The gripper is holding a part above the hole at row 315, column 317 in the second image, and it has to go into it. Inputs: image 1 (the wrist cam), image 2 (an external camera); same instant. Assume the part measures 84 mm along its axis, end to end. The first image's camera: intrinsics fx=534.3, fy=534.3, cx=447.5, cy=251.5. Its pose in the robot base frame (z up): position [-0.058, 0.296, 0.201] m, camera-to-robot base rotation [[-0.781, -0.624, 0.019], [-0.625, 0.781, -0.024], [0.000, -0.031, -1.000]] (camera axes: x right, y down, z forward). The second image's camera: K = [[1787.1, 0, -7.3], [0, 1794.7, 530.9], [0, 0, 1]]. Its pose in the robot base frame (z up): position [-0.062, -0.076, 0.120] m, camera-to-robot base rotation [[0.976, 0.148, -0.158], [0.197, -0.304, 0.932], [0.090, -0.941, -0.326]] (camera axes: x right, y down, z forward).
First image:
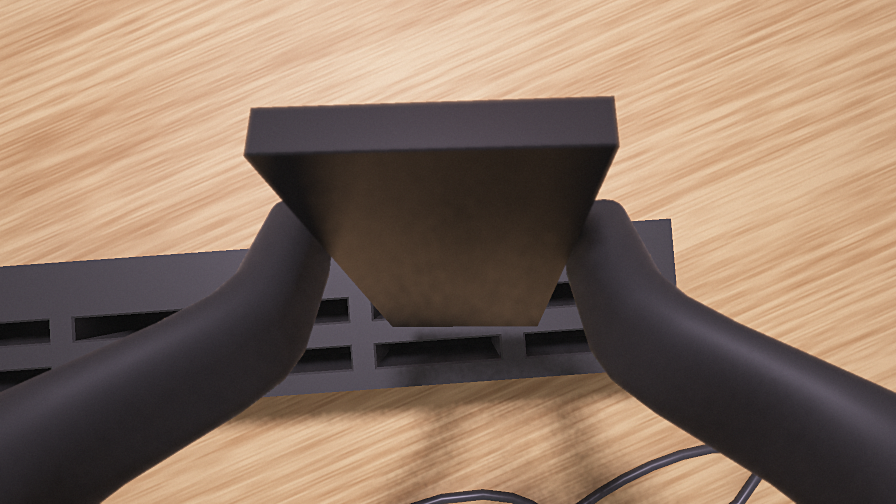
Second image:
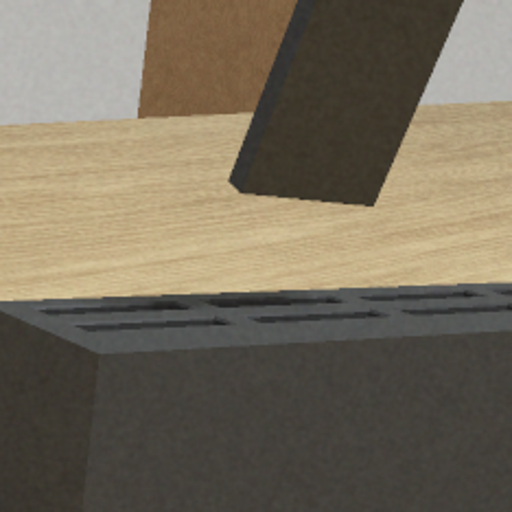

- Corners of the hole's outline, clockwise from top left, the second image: [241, 315], [369, 309], [390, 316], [261, 322]
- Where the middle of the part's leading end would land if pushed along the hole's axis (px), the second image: [284, 315]
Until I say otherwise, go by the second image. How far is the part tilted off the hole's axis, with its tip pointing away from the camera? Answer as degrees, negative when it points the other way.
11
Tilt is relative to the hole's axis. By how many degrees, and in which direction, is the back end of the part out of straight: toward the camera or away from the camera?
11°, toward the camera
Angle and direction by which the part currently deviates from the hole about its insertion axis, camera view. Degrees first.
4° clockwise
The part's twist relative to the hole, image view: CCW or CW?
CW
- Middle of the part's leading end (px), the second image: [301, 194]
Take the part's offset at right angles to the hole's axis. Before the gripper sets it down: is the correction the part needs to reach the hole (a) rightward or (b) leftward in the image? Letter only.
a
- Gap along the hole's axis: 25 mm
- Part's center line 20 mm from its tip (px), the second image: [339, 104]
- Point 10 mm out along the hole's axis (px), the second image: [324, 269]
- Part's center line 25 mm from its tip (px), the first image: [459, 289]
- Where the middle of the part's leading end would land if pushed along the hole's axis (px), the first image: [461, 308]
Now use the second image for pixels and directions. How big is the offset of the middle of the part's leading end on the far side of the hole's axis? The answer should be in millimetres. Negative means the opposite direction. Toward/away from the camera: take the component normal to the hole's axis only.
-4
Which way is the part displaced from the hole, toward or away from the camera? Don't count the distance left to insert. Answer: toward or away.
toward
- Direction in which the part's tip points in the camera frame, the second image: [-0.28, 0.80, 0.52]
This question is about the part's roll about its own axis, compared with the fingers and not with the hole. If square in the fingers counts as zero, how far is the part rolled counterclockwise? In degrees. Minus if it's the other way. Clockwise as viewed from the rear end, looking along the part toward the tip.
-1
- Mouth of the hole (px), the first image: [434, 303]
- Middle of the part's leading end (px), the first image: [464, 315]
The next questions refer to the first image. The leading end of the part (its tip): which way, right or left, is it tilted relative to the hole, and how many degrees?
Right, 4°
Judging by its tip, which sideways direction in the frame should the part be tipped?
Left
